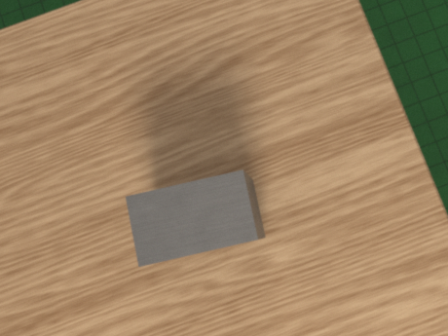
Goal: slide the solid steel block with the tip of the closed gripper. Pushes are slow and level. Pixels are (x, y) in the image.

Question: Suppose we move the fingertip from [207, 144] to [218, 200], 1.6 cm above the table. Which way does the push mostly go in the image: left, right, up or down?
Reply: down

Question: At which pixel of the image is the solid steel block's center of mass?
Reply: [201, 218]

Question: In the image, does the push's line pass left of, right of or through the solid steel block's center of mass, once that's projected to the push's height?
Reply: Right of it

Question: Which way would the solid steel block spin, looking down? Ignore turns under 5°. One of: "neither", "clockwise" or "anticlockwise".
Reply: clockwise
